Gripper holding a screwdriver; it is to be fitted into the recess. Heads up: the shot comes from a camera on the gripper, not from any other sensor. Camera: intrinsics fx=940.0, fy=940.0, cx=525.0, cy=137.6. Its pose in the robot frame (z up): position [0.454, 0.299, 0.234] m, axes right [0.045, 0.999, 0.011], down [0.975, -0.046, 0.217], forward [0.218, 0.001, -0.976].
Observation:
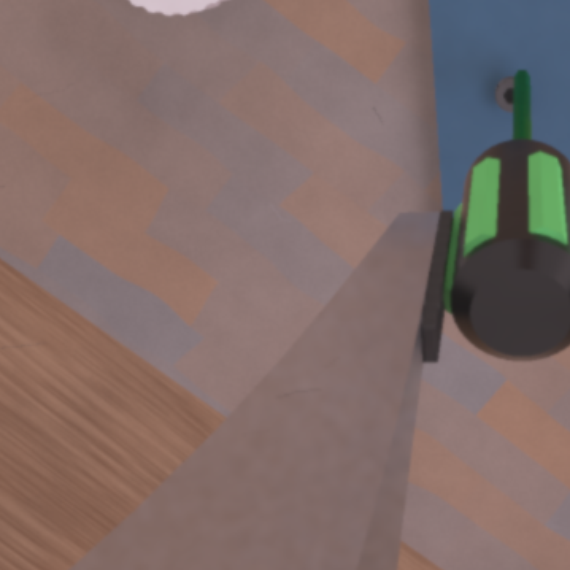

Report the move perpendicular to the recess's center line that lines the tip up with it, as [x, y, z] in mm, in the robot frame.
[5.1, -2.6, 0.0]
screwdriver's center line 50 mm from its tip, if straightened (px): (524, 118)
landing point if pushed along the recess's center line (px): (522, 74)
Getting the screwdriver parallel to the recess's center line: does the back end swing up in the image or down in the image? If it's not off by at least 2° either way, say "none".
up
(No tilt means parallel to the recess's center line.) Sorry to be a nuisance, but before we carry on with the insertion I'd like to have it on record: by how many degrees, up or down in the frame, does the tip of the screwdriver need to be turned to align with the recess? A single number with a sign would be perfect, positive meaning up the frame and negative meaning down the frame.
-11°
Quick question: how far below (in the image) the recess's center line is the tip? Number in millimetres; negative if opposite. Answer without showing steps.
-5.2
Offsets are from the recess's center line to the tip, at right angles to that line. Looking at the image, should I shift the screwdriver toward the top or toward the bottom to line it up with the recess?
Shift it toward the bottom of the image.
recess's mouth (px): (512, 96)
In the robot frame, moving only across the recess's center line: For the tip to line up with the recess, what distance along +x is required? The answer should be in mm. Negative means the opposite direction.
5.1
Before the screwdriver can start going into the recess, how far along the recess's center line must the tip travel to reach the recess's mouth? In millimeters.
Can't tell exactly from nearly end-on: probably 0 to 18 mm. A side view would settle it.
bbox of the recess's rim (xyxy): [503, 88, 520, 103]
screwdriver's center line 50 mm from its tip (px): (522, 167)
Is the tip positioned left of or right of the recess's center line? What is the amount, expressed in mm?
right, 2.4 mm
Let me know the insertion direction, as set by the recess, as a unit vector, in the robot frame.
[0.00, 0.00, -1.00]
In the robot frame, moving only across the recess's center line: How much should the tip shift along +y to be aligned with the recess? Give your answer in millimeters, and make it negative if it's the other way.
-2.6
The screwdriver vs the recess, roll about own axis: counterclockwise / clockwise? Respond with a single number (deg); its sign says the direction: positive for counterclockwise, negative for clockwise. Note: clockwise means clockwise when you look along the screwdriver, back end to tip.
-3
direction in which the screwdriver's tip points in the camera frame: [0.00, -0.39, 0.92]
